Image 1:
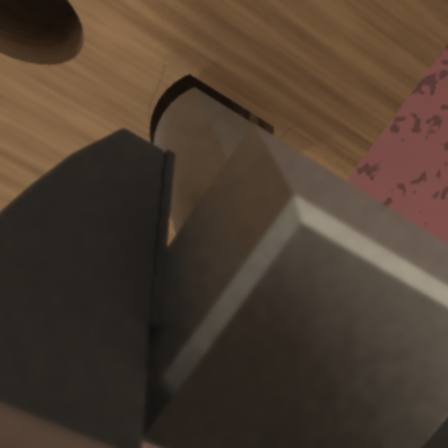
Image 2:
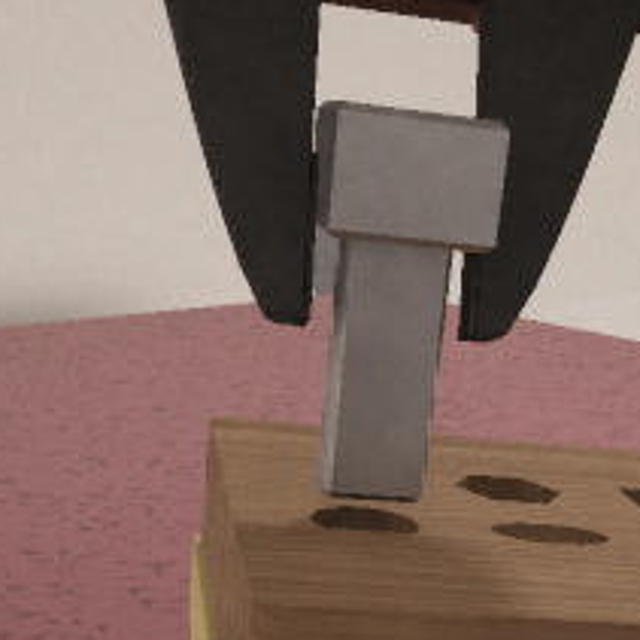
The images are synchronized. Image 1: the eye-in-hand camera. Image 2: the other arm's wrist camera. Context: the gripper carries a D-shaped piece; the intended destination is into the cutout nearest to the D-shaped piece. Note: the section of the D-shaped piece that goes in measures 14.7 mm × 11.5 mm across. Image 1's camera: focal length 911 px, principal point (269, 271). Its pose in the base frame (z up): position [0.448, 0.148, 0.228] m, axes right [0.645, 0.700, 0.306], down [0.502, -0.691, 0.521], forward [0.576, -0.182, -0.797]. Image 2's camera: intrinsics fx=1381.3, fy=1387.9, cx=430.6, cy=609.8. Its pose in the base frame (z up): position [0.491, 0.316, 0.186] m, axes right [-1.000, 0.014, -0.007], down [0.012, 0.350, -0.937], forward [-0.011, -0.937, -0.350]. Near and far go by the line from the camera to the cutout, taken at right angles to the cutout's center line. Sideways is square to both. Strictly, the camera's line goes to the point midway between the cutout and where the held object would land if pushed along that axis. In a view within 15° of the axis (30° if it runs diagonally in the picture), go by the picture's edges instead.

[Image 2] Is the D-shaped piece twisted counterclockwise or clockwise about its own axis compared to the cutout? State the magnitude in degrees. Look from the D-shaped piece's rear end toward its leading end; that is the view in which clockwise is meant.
0.0°

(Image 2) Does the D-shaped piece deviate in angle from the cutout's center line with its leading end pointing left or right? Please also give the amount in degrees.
Right, 0.2°

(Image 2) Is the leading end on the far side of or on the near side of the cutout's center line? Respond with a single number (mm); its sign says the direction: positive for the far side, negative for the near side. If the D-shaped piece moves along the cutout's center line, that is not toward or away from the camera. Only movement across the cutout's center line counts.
0.0

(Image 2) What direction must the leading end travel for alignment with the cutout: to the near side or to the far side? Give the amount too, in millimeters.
0.0 mm
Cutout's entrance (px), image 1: (212, 131)
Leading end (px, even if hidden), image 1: (217, 142)
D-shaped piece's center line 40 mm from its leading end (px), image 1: (299, 323)
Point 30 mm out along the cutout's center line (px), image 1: (262, 242)
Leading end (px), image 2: (369, 493)
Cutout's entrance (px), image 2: (365, 521)
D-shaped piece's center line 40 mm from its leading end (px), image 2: (402, 184)
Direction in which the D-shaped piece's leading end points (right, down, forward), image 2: [-0.12, 0.94, 0.32]
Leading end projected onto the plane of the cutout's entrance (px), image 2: (366, 521)
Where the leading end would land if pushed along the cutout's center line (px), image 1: (212, 130)
